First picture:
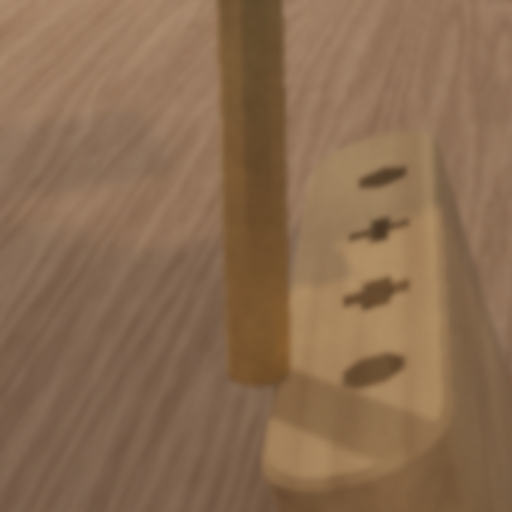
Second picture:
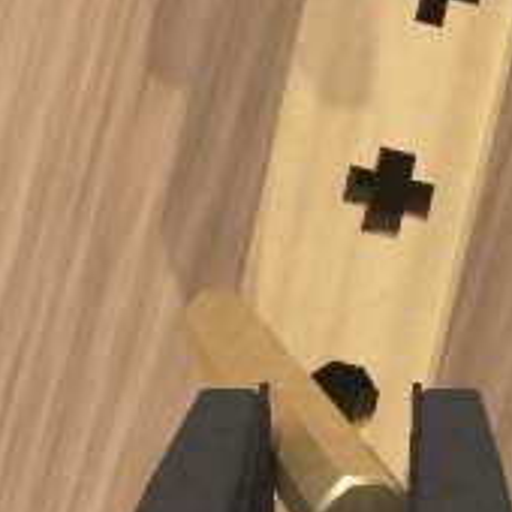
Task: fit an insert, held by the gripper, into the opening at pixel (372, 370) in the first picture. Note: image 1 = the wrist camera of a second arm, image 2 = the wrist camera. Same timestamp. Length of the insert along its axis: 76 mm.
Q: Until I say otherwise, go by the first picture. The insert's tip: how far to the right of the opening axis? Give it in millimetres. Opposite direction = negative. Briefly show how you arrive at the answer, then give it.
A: Leading end at [258, 374], opening at [372, 370]
Gap along the axis ≈ 1.2 mm
Pushed straight in, it lands at [261, 382]
Its miss has a component of 110.0 px to the left
Scale that way ≈ 7.81 px/mm
Offset = 110.0 / 7.81 = 14.1 mm
Answer: -14.1
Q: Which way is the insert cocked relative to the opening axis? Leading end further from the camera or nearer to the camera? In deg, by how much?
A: further, 3°
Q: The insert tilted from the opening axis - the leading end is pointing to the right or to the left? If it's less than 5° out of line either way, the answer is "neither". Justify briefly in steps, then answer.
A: Leading end at [258, 374]
30 mm back along its center line: [253, 154]
If it were straight, that would be at [189, 163]
The difference has a component of 63.1 px to the right
At about 7.9 px/mm, that's 63.1 / 7.9 = 8.0 mm
Its back end leans asin(8.0 / 30) = 15° that way, so its leading end points to the left
Answer: left
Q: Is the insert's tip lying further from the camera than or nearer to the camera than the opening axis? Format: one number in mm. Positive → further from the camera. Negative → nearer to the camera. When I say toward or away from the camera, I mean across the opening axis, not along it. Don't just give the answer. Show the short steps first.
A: Leading end at [258, 374], opening at [372, 370]
Gap along the axis ≈ 1.2 mm
Pushed straight in, it lands at [261, 382]
Its miss has a component of 26.4 px further from the camera
Scale that way ≈ 3.25 px/mm
Offset = 26.4 / 3.25 = 8.1 mm
Answer: +8.1
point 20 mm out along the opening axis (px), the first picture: [327, 226]
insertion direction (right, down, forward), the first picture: [0.28, 0.95, 0.16]
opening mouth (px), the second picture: [340, 398]
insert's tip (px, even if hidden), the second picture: [217, 324]
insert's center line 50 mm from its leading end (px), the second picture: [301, 439]
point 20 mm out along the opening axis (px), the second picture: [329, 433]
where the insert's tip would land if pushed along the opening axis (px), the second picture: [218, 323]
